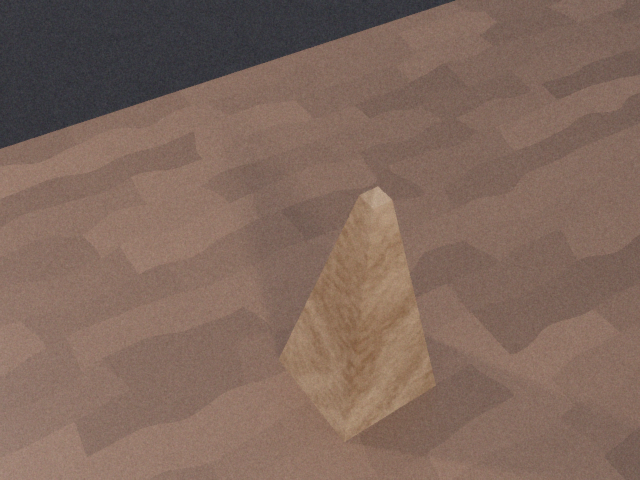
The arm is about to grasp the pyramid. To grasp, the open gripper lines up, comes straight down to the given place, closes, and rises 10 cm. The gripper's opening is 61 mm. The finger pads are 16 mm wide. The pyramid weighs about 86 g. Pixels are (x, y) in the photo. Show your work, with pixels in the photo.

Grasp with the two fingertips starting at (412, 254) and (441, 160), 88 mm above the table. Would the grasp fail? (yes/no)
Way in: a finger hits the pyramid at (397, 222).
Answer: yes
